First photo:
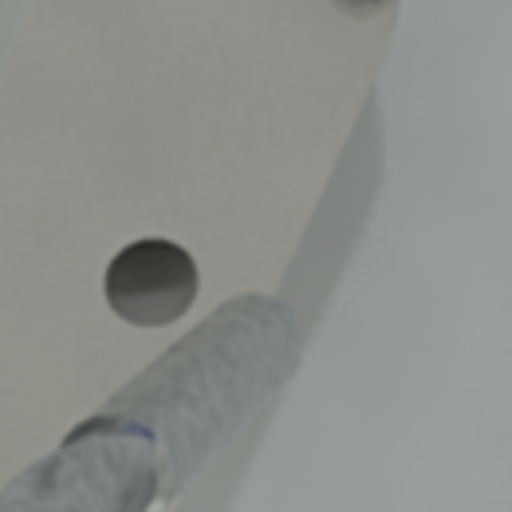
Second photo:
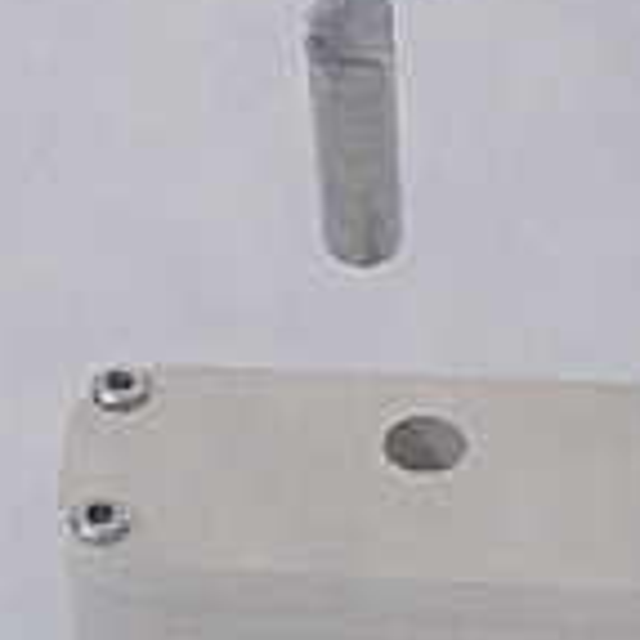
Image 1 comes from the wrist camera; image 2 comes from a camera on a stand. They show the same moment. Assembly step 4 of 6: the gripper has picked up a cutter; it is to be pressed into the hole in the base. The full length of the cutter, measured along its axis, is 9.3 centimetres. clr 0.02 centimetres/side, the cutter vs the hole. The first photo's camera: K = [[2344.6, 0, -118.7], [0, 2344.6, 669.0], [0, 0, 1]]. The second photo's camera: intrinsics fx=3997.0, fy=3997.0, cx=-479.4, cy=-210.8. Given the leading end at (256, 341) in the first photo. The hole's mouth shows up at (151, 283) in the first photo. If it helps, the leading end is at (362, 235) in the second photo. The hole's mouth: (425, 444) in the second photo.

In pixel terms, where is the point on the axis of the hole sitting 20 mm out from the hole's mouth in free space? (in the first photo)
(165, 361)

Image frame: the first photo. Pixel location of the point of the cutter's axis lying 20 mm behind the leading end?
(192, 400)

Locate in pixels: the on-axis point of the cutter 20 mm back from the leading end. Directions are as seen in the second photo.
(356, 144)

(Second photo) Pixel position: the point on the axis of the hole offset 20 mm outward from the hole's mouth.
(421, 306)

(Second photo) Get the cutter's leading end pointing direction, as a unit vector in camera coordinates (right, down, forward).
[0.20, 0.57, 0.80]

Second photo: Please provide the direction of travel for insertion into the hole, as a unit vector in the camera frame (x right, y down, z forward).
[0.14, 0.83, 0.53]

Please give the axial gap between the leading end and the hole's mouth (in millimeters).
25

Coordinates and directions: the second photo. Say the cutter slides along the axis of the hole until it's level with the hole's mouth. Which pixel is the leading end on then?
(369, 408)

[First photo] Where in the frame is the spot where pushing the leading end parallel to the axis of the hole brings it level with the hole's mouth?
(229, 243)

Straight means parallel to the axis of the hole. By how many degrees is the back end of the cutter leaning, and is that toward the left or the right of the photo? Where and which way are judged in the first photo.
18°, toward the left.

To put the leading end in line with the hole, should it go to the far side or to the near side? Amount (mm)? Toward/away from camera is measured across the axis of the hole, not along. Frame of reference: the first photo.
2 mm to the far side

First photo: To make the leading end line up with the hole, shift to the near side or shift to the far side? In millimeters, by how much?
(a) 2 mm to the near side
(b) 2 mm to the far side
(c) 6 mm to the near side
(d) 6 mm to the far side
b

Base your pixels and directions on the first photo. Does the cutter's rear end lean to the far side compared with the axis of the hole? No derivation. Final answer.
no

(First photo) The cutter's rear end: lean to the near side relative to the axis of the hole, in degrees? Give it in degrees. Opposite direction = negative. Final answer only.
12
